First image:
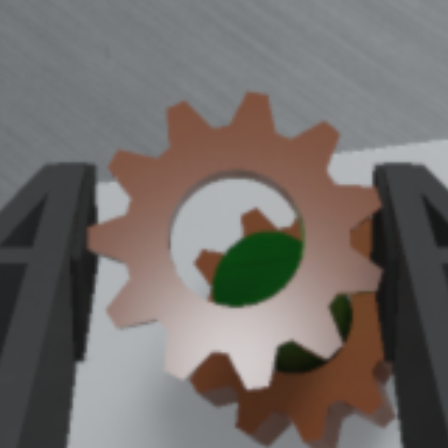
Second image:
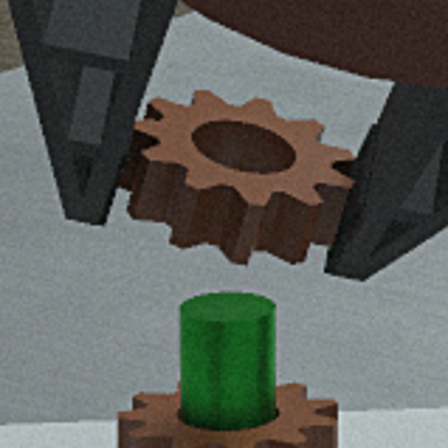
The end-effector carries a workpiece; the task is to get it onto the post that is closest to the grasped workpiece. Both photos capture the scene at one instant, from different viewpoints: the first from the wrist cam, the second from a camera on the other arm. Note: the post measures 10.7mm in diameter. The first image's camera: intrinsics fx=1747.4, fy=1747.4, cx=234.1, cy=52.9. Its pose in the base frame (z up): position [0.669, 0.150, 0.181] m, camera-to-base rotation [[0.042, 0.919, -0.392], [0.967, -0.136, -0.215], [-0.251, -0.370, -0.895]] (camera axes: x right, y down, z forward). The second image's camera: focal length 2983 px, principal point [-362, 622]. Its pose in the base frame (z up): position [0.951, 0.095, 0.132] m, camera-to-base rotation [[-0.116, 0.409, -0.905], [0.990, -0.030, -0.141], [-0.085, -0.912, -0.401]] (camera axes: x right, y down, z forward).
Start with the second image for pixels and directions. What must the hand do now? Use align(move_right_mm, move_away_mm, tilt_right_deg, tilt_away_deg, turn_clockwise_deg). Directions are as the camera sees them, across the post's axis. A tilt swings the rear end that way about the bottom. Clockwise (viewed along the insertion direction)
align(-0.1, -0.8, -14, 13, 0)
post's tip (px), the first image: [266, 285]
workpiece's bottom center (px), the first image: [236, 244]
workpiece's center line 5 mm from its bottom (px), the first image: [236, 240]
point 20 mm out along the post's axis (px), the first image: [210, 225]
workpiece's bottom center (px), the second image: [227, 205]
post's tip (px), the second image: [227, 306]
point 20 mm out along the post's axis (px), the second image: [226, 133]
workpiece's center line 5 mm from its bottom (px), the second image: [238, 166]
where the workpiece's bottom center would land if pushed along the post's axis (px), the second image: [227, 304]
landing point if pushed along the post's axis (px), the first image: [266, 277]
